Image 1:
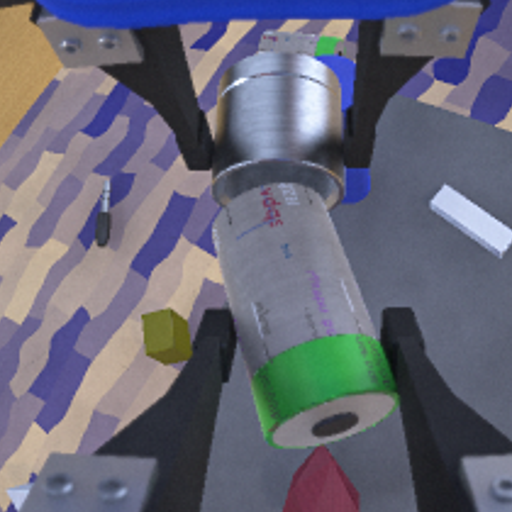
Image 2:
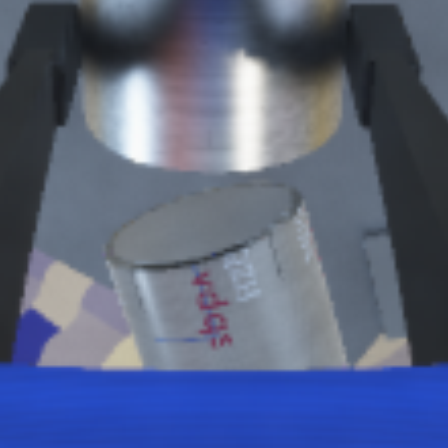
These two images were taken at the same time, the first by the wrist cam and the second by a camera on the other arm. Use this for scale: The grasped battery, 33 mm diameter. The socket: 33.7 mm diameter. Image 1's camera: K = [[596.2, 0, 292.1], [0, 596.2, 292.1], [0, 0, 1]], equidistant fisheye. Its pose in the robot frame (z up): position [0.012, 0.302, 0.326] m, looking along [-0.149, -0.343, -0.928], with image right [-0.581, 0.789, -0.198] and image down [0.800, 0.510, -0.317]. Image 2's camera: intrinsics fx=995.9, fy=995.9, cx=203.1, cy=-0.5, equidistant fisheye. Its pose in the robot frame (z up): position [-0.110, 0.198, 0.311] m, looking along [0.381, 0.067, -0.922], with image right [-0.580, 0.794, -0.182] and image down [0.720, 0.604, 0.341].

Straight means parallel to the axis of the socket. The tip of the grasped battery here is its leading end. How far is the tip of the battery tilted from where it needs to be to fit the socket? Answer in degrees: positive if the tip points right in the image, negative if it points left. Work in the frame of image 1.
-15°
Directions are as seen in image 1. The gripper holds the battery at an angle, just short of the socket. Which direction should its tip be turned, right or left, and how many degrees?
Right, 15 degrees
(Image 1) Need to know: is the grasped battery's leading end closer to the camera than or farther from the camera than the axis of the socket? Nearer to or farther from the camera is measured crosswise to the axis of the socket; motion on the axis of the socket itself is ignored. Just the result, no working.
Closer
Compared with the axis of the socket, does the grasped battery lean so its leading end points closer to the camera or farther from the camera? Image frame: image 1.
Farther
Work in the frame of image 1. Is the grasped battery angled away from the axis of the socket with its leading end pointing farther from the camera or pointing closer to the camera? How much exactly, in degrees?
Farther, 14°
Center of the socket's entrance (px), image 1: [277, 194]
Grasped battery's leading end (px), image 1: [269, 222]
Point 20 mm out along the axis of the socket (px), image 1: [276, 254]
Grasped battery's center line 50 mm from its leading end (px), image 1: [320, 381]
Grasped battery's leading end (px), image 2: [201, 221]
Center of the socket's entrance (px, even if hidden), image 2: [213, 109]
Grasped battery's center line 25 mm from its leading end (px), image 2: [242, 354]
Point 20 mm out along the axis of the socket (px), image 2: [212, 213]
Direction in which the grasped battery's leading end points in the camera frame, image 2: [-0.27, -0.95, -0.12]
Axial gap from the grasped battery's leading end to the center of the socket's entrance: 14.7 mm
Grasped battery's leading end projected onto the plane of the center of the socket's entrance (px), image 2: [201, 141]
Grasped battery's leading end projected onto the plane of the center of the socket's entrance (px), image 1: [270, 177]
